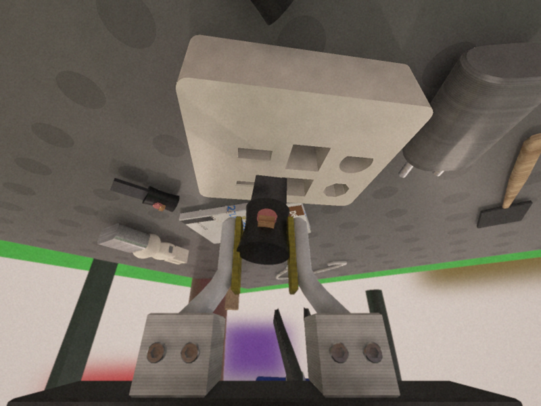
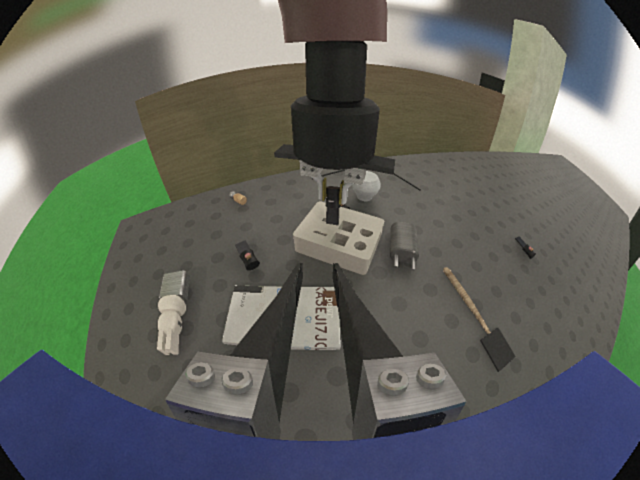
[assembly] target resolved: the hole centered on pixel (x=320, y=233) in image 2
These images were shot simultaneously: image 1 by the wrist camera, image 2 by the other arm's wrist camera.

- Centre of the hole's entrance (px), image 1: (250, 184)
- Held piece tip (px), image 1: (271, 178)
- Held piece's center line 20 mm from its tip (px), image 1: (267, 209)
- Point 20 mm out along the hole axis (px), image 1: (249, 220)
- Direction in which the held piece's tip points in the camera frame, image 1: [0.09, -0.67, 0.73]
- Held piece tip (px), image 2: (332, 224)
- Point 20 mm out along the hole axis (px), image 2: (320, 218)
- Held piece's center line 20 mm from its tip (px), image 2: (332, 206)
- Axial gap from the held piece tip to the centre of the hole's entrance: 5.1 mm
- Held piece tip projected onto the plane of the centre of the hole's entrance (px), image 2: (332, 227)
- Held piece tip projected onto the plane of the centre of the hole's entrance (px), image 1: (271, 169)

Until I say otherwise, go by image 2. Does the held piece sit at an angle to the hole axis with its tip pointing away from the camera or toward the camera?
Toward

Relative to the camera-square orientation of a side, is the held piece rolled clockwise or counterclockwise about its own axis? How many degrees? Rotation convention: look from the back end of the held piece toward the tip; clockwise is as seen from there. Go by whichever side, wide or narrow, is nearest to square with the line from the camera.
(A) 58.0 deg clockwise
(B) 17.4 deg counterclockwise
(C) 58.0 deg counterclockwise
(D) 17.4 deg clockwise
D

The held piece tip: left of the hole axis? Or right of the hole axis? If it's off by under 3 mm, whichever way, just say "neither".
Right

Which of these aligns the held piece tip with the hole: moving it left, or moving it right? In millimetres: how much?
12.8 mm left

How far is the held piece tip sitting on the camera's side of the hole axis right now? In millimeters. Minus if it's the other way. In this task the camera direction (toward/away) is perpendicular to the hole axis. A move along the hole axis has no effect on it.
-8.9

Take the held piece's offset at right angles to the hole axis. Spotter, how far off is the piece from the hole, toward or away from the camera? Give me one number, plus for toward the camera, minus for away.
-8.9 mm

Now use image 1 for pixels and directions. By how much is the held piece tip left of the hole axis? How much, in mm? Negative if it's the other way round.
-9.7

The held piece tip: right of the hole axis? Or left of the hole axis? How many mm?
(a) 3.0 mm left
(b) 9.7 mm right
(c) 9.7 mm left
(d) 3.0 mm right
b
